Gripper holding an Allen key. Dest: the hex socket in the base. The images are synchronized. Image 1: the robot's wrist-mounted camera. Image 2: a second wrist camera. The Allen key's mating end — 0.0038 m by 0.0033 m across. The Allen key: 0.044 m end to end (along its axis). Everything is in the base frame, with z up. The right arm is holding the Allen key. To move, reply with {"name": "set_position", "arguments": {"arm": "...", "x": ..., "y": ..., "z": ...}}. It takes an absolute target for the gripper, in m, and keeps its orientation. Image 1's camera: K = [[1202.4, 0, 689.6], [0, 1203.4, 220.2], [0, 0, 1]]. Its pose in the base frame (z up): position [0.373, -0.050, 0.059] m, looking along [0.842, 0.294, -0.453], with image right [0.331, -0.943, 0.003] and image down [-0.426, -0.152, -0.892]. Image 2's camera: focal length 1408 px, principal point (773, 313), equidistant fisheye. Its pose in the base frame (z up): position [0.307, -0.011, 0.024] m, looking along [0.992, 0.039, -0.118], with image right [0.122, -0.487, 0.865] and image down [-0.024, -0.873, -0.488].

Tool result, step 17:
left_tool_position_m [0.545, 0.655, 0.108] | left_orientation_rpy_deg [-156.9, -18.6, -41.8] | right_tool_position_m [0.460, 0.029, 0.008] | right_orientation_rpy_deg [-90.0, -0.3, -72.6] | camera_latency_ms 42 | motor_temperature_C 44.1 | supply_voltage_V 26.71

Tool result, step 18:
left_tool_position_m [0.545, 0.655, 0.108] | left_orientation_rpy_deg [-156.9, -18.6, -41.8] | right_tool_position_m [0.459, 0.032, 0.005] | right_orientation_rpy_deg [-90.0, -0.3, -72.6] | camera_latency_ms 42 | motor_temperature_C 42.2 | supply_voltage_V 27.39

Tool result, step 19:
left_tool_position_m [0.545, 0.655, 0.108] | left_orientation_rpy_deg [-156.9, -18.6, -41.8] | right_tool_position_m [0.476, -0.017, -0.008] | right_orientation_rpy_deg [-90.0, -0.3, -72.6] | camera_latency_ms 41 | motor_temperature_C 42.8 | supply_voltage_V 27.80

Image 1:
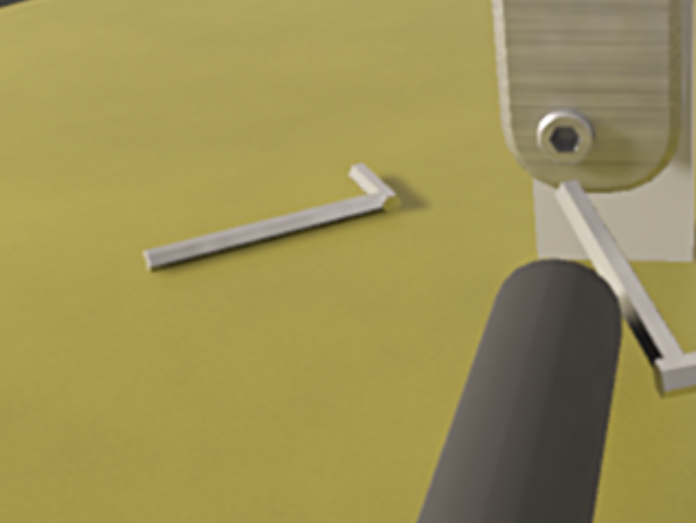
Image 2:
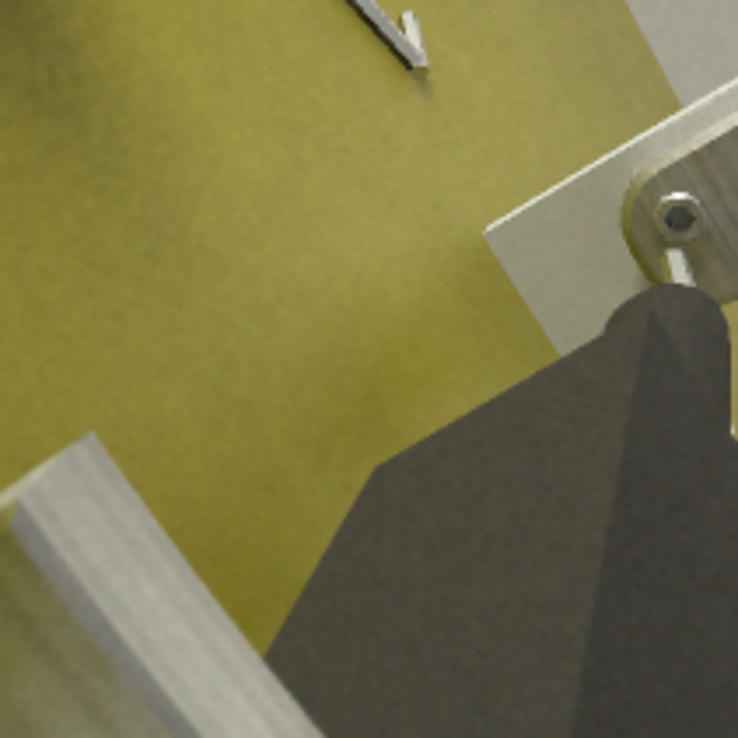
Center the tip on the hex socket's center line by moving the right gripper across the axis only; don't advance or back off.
{"name": "set_position", "arguments": {"arm": "right", "x": 0.475, "y": -0.015, "z": -0.006}}

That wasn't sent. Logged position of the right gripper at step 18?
[0.459, 0.032, 0.005]
